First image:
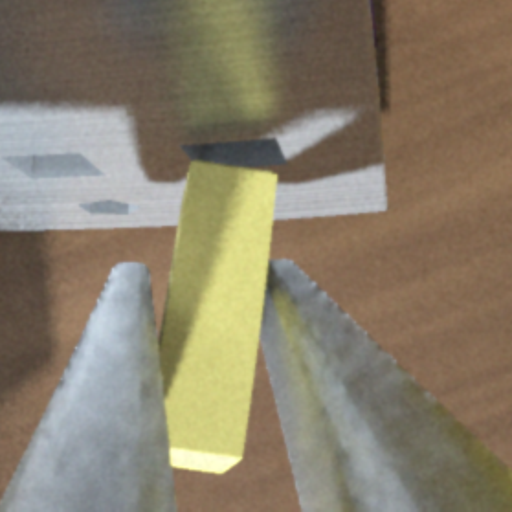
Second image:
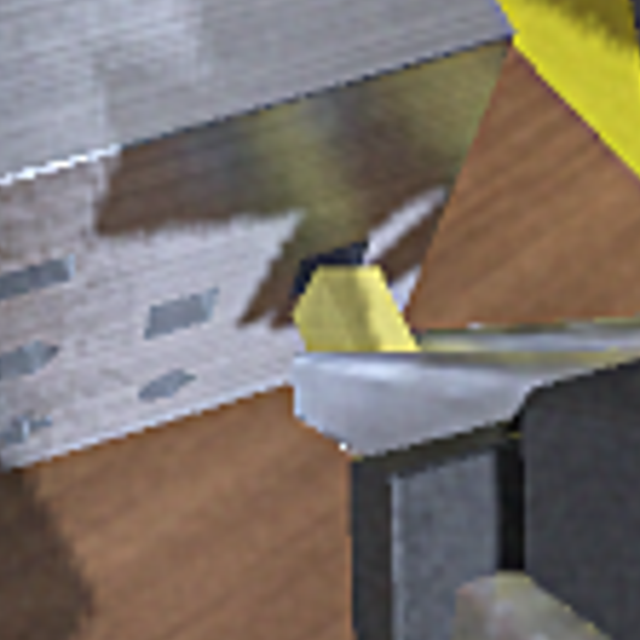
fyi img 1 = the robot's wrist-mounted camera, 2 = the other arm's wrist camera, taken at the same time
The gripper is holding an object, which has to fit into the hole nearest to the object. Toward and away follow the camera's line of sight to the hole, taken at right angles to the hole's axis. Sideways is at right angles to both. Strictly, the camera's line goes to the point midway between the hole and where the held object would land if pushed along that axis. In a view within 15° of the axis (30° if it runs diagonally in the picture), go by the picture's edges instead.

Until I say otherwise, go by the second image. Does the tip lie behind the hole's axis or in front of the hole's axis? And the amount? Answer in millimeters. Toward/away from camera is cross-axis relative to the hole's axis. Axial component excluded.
0 mm
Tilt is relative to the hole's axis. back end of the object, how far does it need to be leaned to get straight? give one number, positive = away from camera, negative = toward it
+13°
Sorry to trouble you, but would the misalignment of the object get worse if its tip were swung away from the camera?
Yes
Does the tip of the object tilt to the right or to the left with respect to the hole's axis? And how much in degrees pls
0°
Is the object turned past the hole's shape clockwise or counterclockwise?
clockwise
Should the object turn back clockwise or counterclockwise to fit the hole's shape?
counterclockwise
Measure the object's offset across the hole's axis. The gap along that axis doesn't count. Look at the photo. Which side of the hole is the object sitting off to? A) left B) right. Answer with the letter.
A
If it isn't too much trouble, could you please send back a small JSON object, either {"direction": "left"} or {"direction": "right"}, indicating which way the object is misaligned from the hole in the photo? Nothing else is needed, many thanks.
{"direction": "left"}
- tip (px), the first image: (228, 181)
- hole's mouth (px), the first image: (235, 155)
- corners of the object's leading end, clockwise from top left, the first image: (196, 159), (271, 171), (258, 202), (188, 191)
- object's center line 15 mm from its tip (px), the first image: (208, 324)
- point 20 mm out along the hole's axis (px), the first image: (236, 353)
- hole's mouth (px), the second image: (330, 268)
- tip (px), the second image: (333, 288)
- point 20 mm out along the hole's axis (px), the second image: (397, 409)
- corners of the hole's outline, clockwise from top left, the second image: (300, 259), (372, 237), (357, 276), (288, 298)
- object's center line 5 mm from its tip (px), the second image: (347, 319)
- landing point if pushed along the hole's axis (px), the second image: (324, 269)
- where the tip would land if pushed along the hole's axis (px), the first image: (228, 155)
